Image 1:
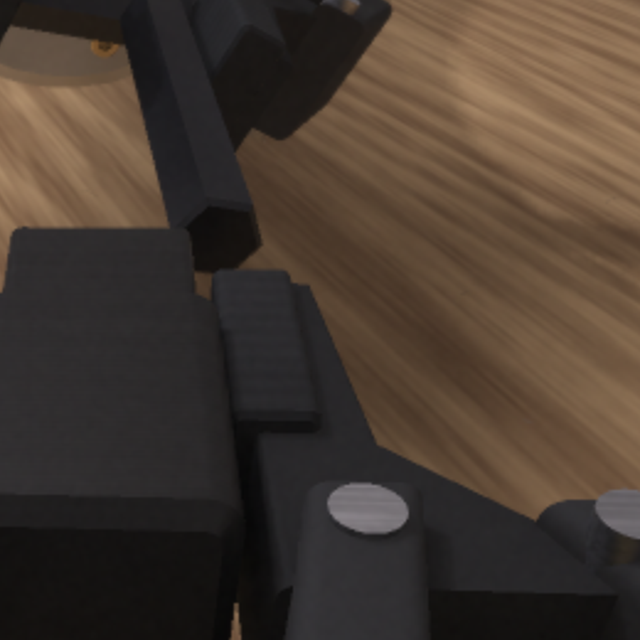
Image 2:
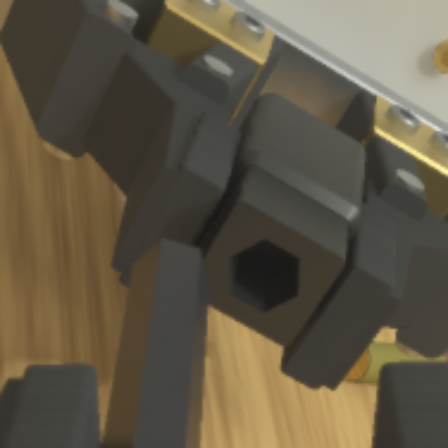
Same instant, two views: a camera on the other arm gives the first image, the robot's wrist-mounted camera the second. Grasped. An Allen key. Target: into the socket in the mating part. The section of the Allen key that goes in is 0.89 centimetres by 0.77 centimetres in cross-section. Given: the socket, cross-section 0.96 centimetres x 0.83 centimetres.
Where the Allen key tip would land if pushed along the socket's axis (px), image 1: (226, 303)
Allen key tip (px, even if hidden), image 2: (171, 273)
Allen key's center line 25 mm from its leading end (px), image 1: (182, 122)
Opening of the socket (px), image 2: (264, 276)
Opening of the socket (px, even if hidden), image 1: (98, 300)
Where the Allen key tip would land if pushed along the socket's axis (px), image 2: (185, 233)
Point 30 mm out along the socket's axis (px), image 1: (102, 153)
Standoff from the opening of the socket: 11 mm
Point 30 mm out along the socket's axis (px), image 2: (237, 402)
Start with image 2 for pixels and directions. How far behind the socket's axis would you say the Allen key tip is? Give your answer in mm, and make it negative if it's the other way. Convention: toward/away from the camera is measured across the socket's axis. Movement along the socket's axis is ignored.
-3
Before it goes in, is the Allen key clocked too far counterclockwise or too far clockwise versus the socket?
counterclockwise
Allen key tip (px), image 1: (217, 241)
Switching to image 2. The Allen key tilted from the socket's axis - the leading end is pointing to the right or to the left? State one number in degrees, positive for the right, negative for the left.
-6
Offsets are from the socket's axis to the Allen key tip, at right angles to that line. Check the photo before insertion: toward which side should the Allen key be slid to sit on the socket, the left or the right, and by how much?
The right, 11 mm
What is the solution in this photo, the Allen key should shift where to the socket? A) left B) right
B
